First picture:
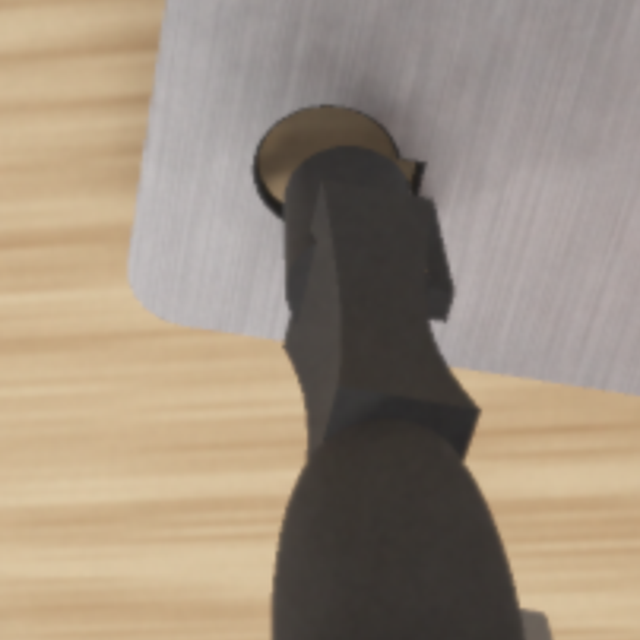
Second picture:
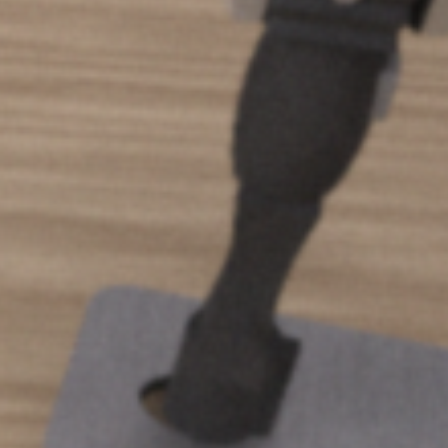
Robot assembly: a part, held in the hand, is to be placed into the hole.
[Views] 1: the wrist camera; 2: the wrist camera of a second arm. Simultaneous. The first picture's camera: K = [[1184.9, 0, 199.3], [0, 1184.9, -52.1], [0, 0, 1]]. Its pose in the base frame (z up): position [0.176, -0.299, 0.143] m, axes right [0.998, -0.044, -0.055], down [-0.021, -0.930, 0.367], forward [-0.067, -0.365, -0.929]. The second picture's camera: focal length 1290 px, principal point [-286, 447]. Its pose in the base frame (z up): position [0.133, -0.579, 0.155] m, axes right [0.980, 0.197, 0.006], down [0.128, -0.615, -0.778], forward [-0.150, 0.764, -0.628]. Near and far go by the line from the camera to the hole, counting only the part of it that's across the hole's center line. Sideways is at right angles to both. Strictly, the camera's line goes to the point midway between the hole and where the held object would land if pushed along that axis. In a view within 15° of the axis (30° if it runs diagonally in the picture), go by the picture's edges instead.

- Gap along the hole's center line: 0.2 mm
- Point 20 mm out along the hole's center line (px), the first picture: [335, 270]
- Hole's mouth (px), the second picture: [191, 404]
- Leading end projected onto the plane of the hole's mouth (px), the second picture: [208, 419]
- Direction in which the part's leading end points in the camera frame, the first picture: [0.05, -0.37, 0.93]
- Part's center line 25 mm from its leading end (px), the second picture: [245, 298]
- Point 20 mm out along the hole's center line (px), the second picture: [219, 310]
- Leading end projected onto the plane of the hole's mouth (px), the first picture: [347, 197]
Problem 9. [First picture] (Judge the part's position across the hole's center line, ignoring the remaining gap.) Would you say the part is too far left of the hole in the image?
No
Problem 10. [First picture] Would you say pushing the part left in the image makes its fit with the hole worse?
No
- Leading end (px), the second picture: [208, 418]
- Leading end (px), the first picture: [347, 198]
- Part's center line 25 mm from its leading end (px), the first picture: [361, 331]
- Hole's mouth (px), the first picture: [326, 170]
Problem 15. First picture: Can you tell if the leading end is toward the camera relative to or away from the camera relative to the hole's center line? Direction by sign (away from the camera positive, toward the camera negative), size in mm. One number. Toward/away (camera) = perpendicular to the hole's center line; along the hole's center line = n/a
+4.1
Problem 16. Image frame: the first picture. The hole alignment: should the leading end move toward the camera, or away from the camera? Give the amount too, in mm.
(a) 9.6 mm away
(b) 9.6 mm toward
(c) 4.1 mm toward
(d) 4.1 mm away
c
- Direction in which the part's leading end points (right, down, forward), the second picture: [-0.01, 0.78, 0.63]
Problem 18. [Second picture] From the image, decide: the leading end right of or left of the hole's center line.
Right
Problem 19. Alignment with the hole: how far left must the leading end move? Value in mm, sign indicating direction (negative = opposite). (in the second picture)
+3.4
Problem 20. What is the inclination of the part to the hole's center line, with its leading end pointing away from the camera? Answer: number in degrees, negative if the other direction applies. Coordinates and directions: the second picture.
0
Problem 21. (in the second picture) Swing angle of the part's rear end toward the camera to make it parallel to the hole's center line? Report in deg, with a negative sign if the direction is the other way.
0
